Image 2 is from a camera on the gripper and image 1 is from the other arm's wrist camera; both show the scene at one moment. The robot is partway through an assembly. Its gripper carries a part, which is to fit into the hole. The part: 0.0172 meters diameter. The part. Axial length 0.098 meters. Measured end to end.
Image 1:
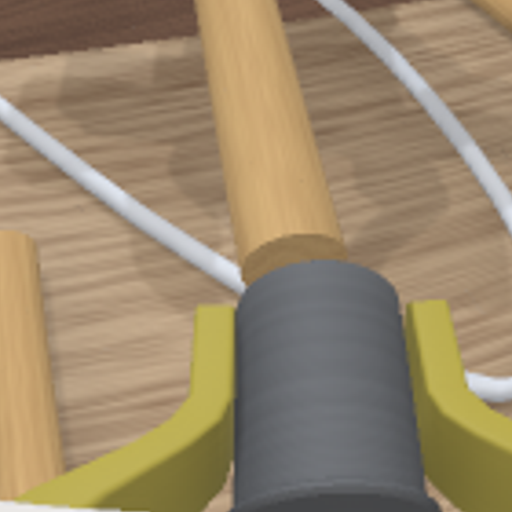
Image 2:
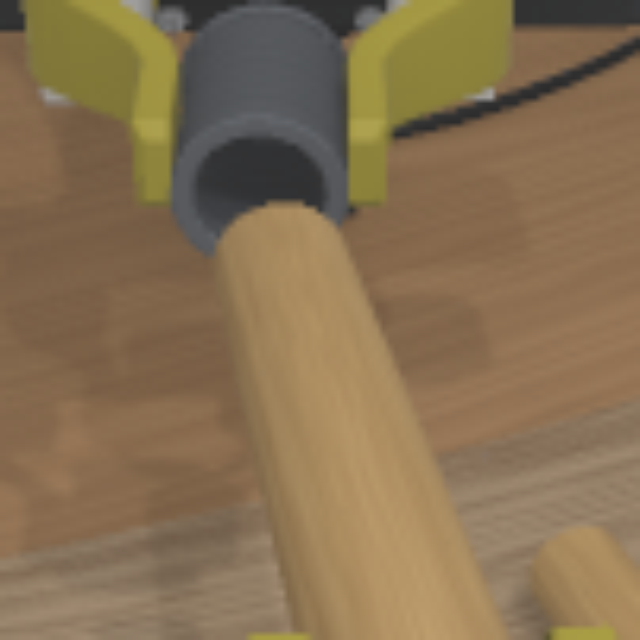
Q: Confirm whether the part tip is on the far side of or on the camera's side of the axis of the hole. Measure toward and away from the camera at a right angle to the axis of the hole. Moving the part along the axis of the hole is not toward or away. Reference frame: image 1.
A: far side

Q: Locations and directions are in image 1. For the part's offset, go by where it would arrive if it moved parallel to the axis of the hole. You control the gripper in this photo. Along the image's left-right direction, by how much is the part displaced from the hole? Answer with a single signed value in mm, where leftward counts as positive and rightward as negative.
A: +3.2 mm

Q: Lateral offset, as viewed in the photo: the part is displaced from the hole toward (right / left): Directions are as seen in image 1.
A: Left

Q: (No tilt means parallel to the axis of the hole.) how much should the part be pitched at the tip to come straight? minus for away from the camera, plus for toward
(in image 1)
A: +6°

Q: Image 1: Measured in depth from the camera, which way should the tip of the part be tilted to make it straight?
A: Toward the camera

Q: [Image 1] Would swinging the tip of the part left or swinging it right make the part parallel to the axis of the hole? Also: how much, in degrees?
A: left, 8°

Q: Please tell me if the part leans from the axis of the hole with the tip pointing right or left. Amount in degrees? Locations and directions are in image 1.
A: right, 8°
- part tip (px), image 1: (294,266)
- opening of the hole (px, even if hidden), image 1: (318,310)
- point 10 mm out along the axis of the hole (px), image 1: (314,260)
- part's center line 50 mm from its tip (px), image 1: (248,63)
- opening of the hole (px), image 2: (258,197)
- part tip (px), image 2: (280,264)
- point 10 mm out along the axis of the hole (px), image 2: (256,235)
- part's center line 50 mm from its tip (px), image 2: (348,480)
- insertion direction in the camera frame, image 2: [-0.01, -0.33, 0.94]
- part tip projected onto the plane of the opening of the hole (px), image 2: (281,219)
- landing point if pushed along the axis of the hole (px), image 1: (296,324)
